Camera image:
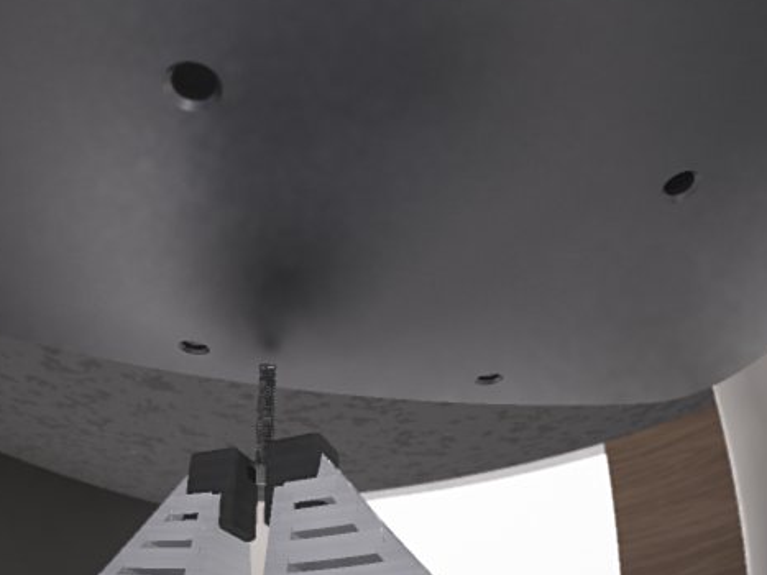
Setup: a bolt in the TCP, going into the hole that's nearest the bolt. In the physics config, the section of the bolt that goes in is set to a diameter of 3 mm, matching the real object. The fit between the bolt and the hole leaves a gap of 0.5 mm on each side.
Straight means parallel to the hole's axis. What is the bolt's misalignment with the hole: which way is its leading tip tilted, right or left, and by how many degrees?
Left, 6 degrees

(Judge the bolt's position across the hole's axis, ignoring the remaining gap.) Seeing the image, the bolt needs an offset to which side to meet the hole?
The left

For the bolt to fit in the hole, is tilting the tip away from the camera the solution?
Yes
